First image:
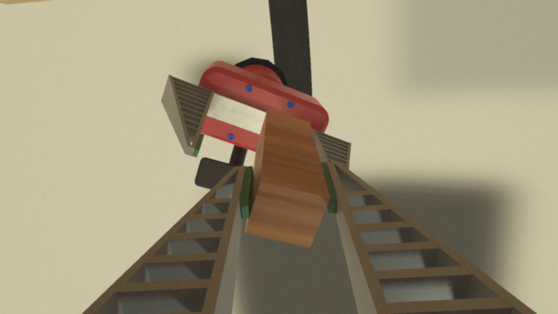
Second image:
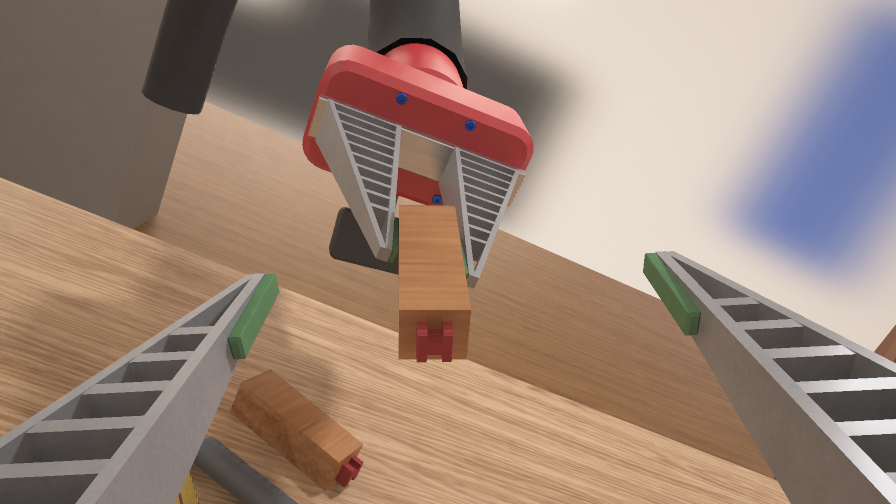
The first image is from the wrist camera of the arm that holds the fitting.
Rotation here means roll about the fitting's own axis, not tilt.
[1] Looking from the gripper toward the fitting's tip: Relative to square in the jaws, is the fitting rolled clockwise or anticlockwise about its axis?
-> Clockwise
